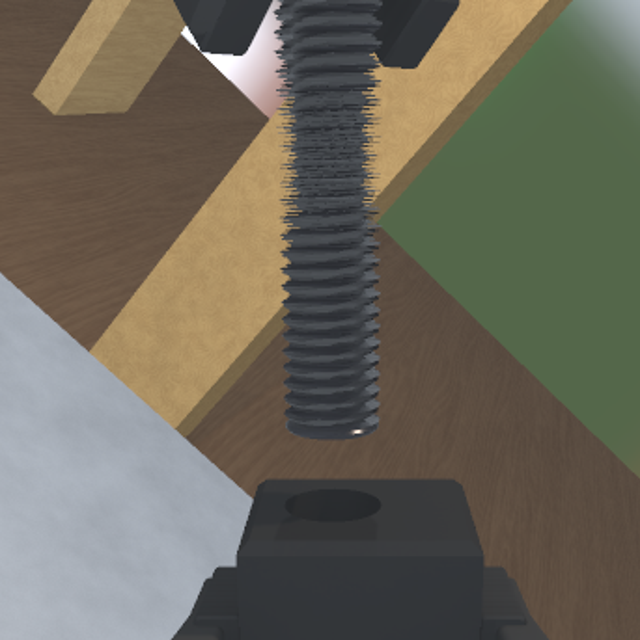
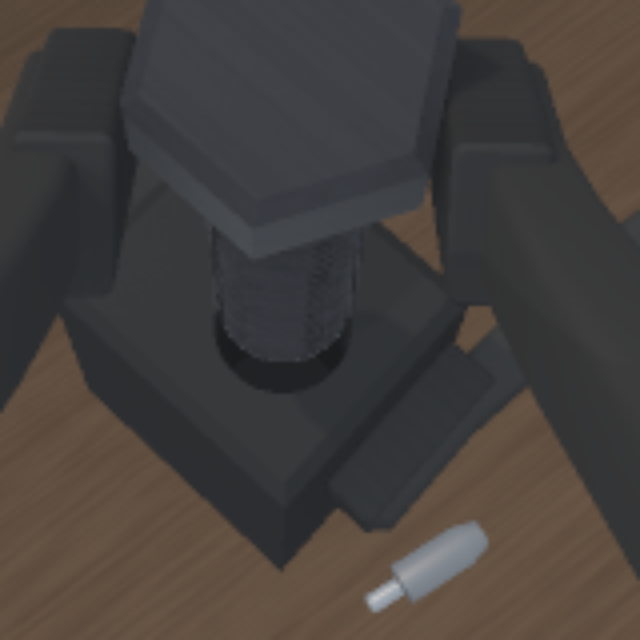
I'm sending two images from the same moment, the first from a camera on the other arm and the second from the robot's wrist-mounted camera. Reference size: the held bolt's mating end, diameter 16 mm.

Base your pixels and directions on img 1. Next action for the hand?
It's lined up and straight, so slide it straight in.
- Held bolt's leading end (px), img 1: (332, 427)
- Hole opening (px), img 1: (333, 504)
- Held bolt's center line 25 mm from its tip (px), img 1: (330, 273)
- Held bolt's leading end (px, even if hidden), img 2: (284, 296)
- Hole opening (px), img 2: (283, 324)
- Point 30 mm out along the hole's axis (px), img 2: (285, 257)
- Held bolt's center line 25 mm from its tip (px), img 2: (286, 235)
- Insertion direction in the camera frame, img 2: [-0.02, 0.41, 0.91]
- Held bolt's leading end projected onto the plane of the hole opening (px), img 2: (283, 324)
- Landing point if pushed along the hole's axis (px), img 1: (333, 504)
